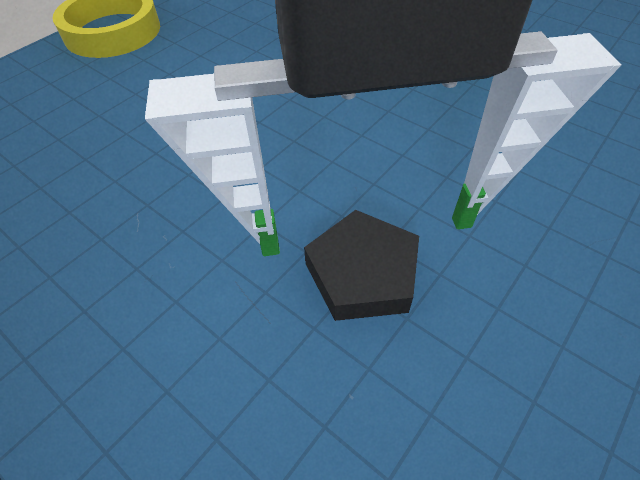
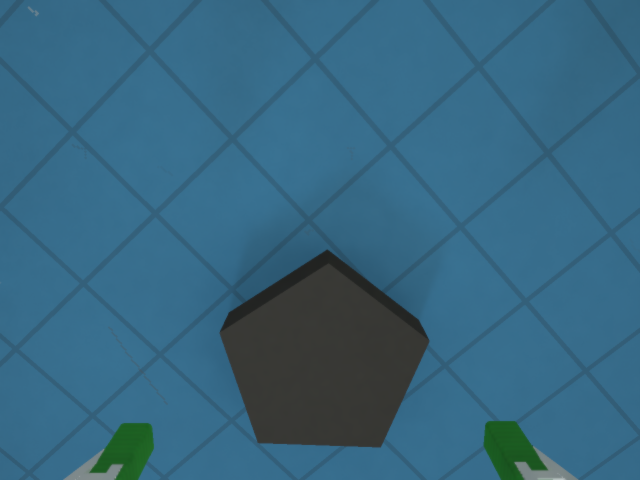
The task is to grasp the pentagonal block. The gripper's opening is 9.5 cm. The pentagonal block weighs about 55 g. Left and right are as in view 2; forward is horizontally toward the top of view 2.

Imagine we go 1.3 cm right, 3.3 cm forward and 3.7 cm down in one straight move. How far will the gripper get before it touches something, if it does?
All the way
